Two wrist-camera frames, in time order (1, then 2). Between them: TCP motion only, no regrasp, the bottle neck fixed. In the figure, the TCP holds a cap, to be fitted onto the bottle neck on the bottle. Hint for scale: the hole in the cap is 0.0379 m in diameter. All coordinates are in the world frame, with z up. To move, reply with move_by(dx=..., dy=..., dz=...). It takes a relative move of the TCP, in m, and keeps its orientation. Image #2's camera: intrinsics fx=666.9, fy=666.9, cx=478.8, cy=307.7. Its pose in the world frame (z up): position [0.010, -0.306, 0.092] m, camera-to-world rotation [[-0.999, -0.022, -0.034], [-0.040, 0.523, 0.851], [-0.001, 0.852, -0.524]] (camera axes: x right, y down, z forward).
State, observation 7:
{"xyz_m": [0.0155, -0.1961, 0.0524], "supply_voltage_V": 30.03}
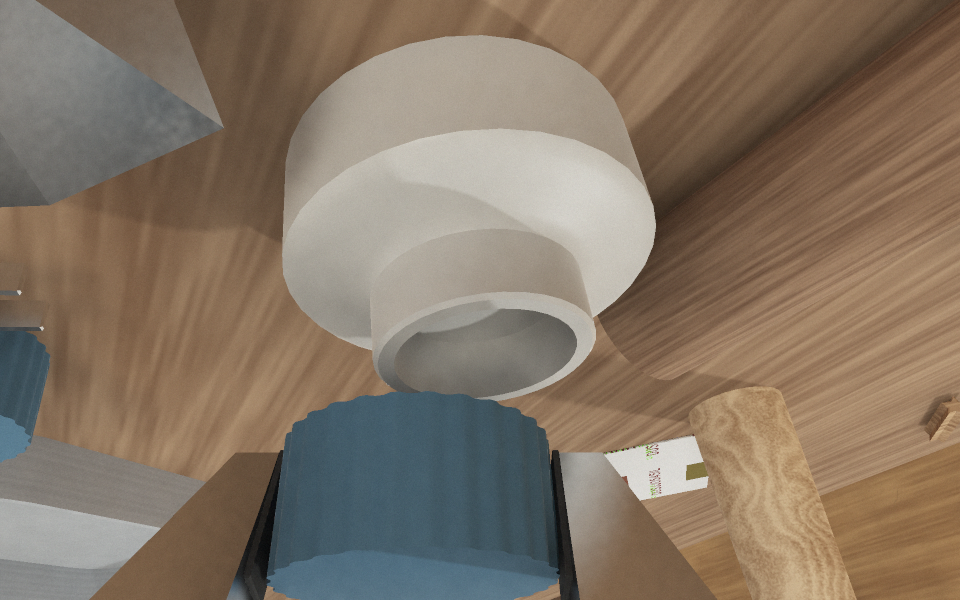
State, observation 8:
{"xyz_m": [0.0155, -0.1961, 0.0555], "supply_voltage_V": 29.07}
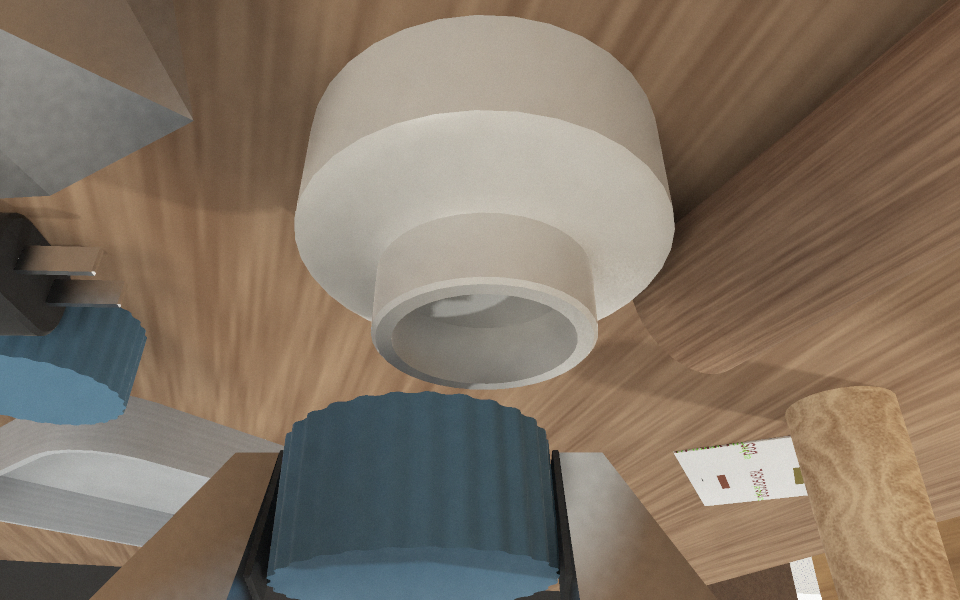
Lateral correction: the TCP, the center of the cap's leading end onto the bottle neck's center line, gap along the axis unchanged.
move_by(dx=-0.0106, dy=-0.0119, dz=0.0000)

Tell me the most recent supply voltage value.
29.07 V
